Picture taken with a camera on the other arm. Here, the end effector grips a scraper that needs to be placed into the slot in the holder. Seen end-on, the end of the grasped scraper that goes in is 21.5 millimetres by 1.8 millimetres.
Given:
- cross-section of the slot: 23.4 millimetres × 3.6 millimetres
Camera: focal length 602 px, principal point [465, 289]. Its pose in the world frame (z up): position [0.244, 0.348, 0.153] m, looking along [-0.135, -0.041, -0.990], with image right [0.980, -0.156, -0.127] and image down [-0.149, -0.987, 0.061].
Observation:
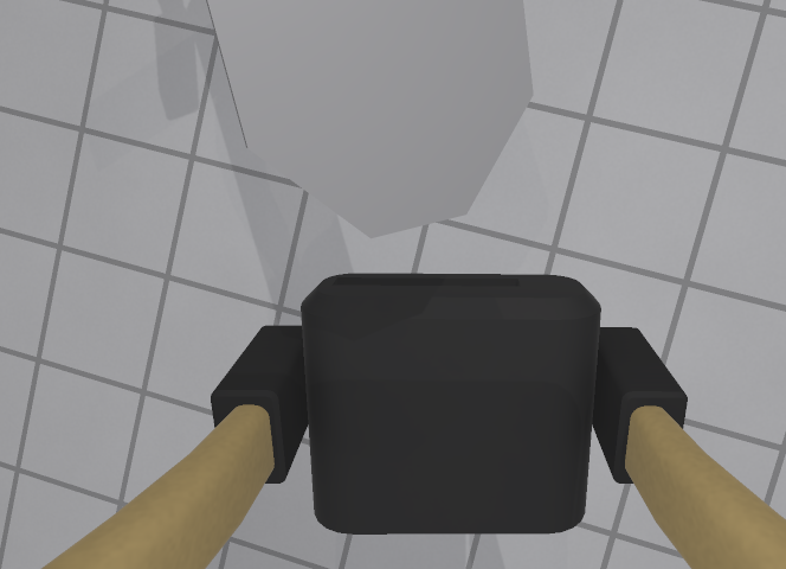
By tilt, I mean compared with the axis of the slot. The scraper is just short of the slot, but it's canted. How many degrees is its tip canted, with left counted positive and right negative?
-10°
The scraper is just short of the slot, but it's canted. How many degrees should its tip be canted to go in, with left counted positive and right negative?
+10°
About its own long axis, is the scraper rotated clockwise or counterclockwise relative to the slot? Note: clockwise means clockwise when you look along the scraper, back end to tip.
counterclockwise
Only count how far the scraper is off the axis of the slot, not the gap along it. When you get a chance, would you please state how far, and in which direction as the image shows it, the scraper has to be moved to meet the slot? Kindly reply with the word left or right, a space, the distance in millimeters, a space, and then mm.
right 0.9 mm
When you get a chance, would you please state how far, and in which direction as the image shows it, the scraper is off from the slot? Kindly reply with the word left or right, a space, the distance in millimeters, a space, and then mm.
left 0.9 mm
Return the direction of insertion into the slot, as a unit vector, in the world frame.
[-0.19, -0.96, -0.21]
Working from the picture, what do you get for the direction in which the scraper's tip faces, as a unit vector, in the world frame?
[-0.04, -0.95, -0.30]
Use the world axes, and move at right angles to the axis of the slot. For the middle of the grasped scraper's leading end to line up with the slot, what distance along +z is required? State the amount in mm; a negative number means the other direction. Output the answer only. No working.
-26.4
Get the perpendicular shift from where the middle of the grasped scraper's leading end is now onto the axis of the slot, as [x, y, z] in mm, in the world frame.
[-3.4, 6.6, -26.4]
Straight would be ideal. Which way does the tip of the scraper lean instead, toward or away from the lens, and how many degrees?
Away from the lens, 4°
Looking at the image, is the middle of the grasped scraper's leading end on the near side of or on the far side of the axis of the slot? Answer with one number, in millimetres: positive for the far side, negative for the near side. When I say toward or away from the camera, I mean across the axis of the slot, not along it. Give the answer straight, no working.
-27.4
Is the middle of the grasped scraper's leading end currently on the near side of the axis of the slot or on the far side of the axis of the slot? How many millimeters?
near side, 27.4 mm
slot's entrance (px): [427, 281]
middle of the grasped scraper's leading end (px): [418, 225]
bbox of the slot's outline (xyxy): [332, 277, 520, 286]
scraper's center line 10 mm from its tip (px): [393, 90]
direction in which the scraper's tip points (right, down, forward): [0.15, 0.93, 0.34]
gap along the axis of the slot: 12.1 mm
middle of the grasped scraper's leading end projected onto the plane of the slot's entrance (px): [419, 369]
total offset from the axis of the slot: 27.4 mm
